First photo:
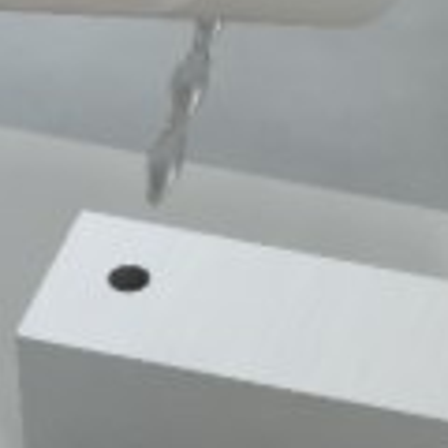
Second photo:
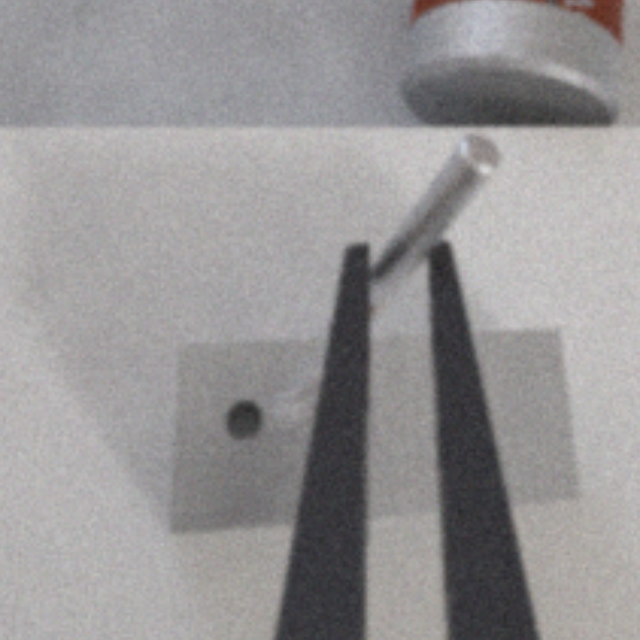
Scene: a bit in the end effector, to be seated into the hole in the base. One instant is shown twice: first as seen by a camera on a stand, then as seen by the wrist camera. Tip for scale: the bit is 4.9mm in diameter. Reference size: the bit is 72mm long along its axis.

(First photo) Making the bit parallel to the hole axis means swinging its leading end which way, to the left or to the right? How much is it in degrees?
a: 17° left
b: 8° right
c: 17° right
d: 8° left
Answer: c
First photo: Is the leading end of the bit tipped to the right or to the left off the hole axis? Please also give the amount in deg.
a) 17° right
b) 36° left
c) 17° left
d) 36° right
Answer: c
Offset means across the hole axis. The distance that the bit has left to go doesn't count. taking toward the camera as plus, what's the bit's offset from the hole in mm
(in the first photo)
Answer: +2.5 mm
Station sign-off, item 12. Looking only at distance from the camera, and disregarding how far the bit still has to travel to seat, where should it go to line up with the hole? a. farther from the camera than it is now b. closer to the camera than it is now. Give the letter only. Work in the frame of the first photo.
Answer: a
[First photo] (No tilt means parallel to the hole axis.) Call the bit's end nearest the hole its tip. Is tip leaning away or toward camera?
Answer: toward
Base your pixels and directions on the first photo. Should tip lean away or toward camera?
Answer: away
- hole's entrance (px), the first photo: (128, 278)
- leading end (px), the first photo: (153, 197)
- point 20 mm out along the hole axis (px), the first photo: (122, 164)
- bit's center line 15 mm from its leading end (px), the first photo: (183, 102)
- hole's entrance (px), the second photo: (244, 419)
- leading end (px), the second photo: (280, 414)
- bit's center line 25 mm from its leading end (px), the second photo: (336, 340)
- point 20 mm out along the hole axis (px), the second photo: (251, 406)
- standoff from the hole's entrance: 16.1 mm
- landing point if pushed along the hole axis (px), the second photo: (272, 424)
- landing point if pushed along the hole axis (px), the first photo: (158, 289)
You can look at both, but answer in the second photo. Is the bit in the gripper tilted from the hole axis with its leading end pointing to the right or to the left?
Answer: left
